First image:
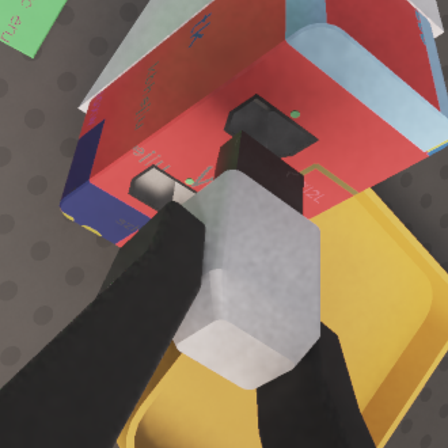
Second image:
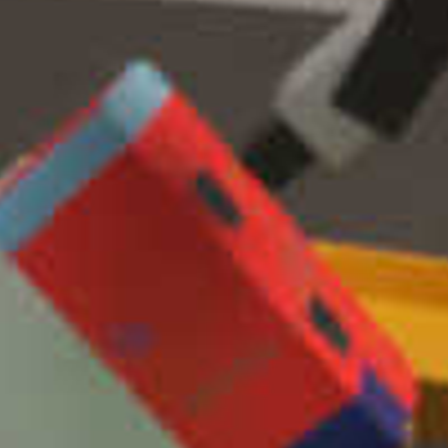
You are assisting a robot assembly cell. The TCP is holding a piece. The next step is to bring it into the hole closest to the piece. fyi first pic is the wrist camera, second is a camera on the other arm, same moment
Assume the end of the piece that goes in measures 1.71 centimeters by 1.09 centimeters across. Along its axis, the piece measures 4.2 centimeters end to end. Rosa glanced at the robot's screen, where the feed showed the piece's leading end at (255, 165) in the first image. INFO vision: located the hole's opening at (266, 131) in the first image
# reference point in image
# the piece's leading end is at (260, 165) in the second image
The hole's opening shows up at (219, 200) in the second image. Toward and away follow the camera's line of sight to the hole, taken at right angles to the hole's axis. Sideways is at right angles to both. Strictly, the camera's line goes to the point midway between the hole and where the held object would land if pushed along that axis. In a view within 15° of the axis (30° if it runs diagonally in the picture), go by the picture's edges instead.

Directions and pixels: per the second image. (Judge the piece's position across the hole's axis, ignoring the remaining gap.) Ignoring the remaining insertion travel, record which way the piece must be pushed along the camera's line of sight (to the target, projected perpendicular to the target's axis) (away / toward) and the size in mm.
Away, 4 mm

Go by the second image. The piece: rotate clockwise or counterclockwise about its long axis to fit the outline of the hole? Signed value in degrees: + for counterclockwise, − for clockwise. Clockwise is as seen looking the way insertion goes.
-3

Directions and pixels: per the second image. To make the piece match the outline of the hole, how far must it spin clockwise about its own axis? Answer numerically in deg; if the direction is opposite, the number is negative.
3
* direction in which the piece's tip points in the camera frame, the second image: [-0.66, 0.54, 0.53]
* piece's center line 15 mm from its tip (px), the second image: (315, 117)
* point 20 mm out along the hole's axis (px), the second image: (295, 138)

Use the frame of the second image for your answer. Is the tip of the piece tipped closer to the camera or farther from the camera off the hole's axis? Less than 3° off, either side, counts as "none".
farther

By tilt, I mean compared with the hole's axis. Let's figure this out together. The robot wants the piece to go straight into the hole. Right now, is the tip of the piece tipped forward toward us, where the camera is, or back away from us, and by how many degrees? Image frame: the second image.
Back away from us, 6 degrees.
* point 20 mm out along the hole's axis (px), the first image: (264, 207)
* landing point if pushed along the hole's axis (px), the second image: (214, 203)
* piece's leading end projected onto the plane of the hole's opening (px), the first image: (257, 122)
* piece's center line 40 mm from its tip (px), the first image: (236, 345)

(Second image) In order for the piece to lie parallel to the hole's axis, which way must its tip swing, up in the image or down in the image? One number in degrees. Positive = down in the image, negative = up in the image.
-2

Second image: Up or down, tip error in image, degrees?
Down 2°

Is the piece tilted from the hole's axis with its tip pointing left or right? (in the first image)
right

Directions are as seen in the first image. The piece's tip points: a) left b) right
b

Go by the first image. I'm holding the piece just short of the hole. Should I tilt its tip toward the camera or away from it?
Toward the camera.
